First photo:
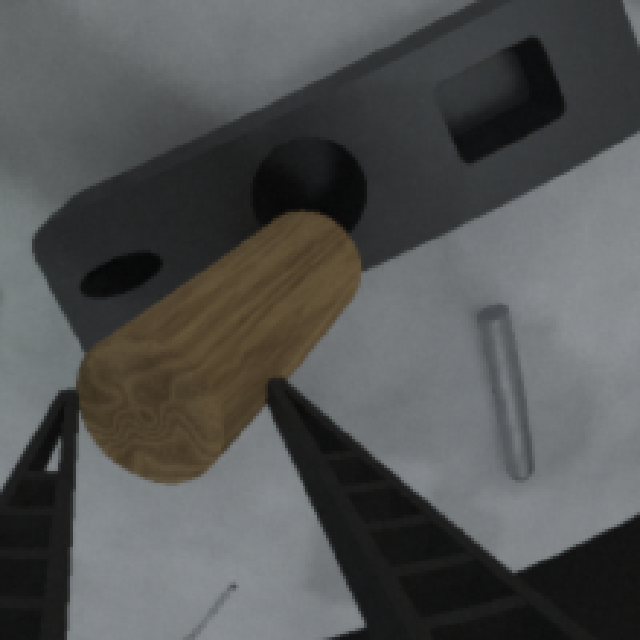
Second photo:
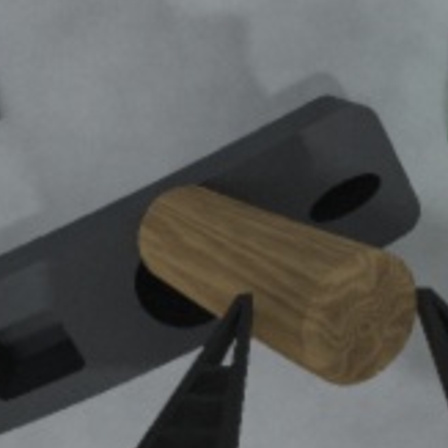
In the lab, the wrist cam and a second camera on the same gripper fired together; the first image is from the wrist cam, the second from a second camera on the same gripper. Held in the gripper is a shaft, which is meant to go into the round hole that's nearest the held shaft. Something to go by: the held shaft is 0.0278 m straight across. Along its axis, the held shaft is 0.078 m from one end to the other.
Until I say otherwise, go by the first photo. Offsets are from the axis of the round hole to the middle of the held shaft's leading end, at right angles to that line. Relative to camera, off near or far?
Far

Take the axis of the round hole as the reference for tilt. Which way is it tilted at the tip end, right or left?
right

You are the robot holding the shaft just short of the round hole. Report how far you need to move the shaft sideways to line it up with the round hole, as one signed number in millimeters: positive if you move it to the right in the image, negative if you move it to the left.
+1.7 mm

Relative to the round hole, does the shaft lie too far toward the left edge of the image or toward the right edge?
It lies too far toward the left edge.
